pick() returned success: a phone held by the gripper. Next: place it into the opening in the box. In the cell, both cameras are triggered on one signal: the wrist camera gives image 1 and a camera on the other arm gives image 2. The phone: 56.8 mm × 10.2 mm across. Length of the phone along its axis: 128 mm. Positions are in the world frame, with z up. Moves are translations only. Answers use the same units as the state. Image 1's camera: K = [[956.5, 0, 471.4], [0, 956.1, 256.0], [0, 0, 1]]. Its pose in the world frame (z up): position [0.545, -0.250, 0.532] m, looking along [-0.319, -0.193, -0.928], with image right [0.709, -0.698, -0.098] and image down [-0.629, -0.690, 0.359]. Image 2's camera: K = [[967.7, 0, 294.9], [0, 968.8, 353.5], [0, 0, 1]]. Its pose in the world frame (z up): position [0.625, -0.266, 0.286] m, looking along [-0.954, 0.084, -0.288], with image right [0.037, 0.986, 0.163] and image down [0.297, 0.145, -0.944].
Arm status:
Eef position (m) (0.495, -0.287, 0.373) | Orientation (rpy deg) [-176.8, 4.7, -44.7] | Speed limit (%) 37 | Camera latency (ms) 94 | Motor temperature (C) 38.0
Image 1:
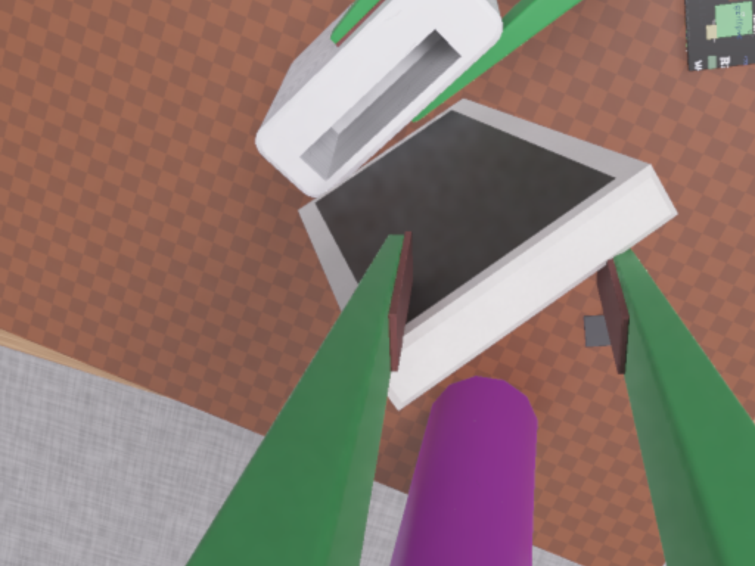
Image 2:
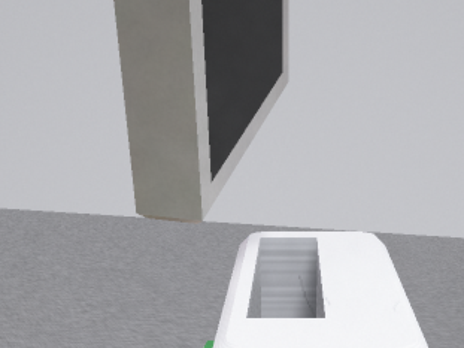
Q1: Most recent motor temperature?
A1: 38.0 C
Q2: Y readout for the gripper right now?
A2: -0.287
